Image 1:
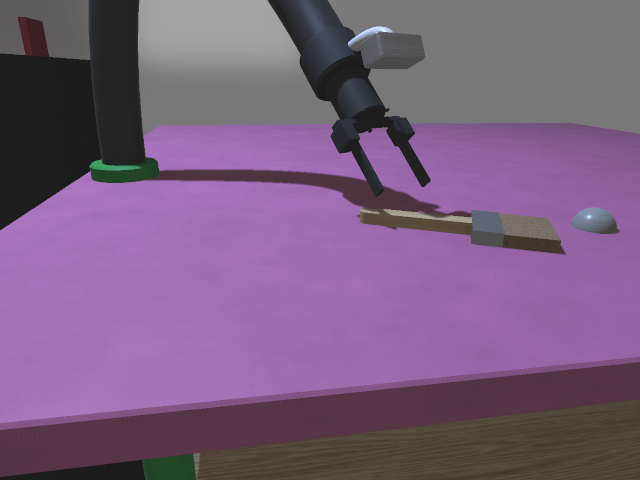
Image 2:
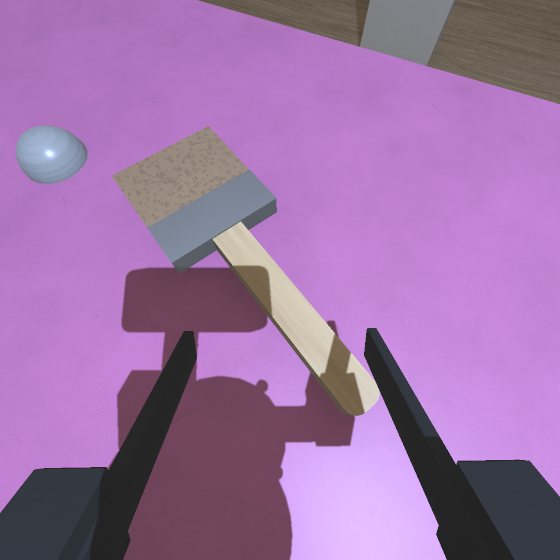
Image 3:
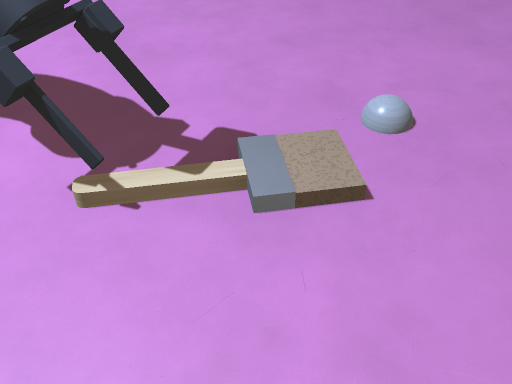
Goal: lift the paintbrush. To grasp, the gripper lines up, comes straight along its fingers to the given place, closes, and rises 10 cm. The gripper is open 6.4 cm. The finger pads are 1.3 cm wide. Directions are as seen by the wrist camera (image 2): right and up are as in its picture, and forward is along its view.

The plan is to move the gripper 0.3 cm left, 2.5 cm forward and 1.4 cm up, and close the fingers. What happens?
It slips out as the fingers close.

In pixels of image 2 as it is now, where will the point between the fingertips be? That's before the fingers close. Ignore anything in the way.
(272, 300)
